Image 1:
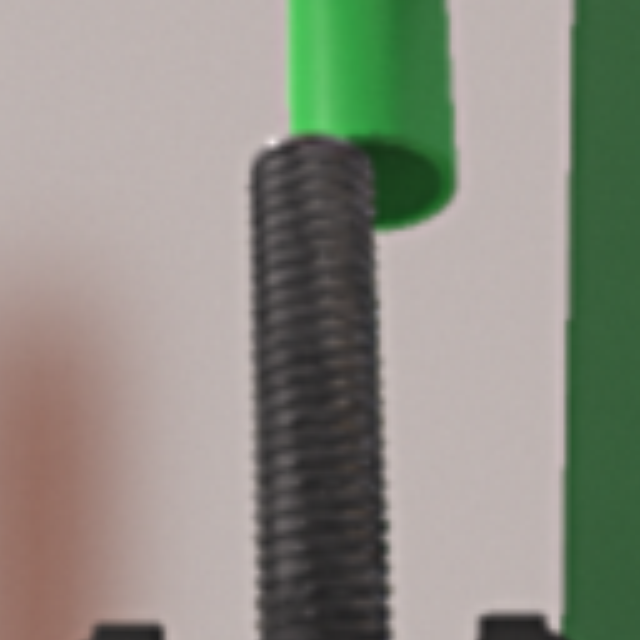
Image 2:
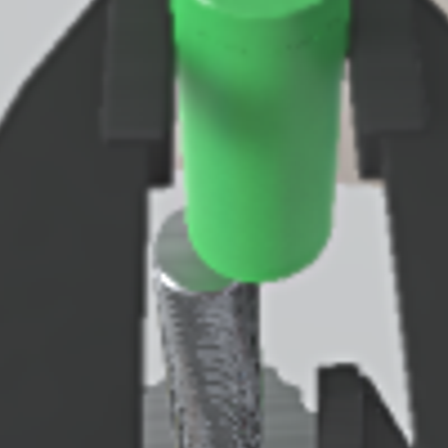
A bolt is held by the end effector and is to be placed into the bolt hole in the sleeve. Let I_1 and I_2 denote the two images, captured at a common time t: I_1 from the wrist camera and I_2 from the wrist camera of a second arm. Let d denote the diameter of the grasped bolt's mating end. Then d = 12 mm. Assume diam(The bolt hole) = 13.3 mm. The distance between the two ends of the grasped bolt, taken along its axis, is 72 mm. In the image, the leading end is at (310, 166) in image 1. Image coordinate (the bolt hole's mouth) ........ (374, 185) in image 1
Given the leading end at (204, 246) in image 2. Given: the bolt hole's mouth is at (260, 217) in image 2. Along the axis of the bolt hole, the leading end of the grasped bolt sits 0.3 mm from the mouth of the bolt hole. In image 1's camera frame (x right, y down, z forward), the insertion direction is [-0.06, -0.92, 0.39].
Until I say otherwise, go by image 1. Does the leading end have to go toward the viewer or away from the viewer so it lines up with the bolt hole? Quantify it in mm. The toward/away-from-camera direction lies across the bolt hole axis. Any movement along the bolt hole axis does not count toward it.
away, 3.5 mm
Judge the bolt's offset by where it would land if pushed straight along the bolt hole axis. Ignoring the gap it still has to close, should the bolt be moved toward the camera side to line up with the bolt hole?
No
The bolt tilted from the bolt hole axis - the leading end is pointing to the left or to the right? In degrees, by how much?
left, 1 deg
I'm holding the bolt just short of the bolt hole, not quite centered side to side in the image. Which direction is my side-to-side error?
Leftward.
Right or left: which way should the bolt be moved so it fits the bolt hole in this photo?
right
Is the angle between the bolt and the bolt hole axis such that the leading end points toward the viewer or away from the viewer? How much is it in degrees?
toward, 1 deg
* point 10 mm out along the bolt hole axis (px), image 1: (377, 273)
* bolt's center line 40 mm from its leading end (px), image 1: (322, 553)
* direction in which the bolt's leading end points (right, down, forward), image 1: [-0.06, -0.93, 0.37]
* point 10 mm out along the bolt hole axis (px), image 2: (260, 260)
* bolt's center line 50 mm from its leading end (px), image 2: (217, 421)
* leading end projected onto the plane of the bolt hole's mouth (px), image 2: (204, 245)
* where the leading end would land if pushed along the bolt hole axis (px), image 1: (310, 163)
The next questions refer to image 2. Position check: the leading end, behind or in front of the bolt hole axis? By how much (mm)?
in front, 3.3 mm
